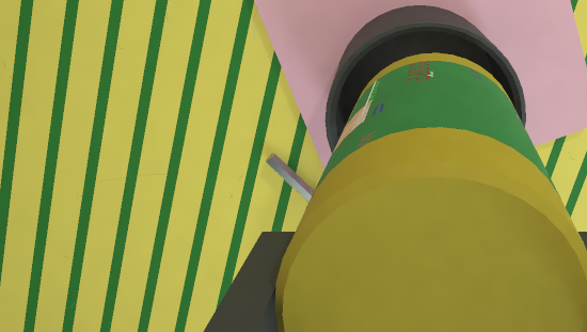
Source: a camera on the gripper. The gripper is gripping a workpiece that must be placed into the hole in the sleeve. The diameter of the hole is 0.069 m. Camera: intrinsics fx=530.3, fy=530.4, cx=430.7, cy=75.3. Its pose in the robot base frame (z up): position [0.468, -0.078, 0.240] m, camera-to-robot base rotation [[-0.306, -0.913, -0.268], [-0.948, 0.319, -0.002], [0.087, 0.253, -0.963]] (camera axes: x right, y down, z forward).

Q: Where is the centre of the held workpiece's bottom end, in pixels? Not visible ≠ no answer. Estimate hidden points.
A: (433, 132)
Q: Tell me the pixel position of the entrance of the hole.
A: (427, 121)
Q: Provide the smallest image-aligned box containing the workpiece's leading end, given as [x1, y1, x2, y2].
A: [357, 57, 510, 202]
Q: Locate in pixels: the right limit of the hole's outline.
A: (515, 99)
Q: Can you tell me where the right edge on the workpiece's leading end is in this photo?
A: (509, 115)
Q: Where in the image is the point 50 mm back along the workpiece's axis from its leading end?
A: (434, 194)
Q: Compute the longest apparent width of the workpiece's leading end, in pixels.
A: 154 px
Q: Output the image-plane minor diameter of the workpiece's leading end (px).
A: 144 px
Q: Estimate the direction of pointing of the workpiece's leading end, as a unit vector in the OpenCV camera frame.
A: [0.00, -0.24, 0.97]
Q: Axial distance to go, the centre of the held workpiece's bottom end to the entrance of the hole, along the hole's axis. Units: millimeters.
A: 6.2 mm
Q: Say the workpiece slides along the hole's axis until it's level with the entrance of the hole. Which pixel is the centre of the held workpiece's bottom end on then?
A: (432, 126)
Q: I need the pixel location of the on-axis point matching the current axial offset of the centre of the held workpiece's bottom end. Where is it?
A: (428, 127)
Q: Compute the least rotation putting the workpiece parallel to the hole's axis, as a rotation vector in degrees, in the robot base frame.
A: [4, -2, 0]
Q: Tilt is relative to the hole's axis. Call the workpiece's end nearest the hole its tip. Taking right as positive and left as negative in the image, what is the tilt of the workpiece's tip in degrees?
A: 4.7°
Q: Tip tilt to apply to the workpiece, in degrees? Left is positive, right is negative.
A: +4.7°
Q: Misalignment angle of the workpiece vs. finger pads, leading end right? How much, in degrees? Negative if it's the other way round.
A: 0.0
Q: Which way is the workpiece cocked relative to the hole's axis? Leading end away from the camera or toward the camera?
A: Away
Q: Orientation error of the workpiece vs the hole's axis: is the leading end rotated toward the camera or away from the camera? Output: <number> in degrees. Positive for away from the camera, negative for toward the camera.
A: 2.0
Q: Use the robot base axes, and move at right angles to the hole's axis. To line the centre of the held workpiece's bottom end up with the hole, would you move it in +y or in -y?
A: +y
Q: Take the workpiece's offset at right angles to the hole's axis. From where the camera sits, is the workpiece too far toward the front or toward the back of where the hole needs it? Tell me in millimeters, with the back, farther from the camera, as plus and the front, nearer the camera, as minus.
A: +2.5 mm
